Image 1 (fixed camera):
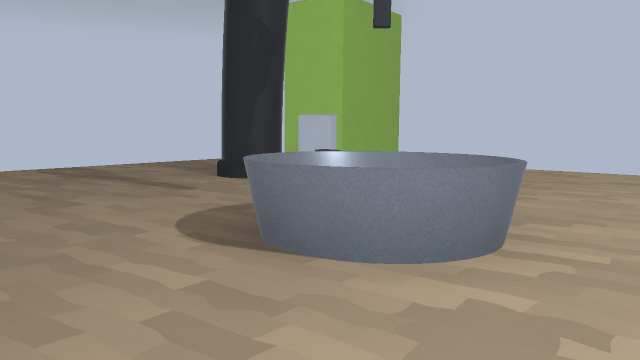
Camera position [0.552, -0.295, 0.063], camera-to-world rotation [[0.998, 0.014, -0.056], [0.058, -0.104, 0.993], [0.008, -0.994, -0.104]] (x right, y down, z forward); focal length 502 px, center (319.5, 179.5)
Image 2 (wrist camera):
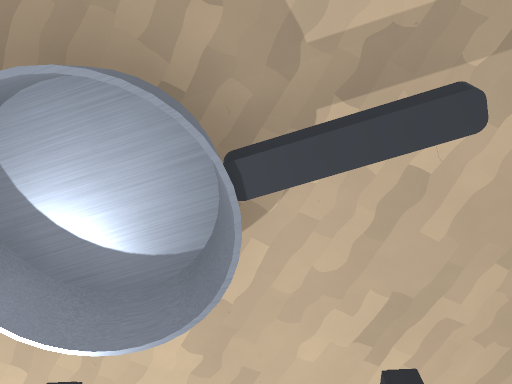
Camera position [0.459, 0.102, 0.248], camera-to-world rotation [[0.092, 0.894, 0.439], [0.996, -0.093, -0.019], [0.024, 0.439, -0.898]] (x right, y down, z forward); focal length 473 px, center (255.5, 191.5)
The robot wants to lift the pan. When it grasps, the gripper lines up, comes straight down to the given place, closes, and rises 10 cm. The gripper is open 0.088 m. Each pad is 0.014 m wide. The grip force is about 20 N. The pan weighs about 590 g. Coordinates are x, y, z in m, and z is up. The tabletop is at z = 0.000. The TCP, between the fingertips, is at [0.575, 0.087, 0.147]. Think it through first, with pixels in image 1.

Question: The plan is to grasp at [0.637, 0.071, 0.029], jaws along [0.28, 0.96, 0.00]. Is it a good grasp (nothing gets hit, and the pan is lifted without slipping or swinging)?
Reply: Open fingertips: [461, 182] and [469, 171]
Their height above the table: 0.029 m
Way in: clear.
The fingers overlap it by 0.016 m from their tips.
Width at the pads: 0.016 m
Once gripped, the pads press on it about 25° from head-on.
Weight: about 590 g
Center of mass: [376, 205], 0.075 m horizontally from the middle of where it's gripped
That's more twist than the pads can resist.
Answer: No
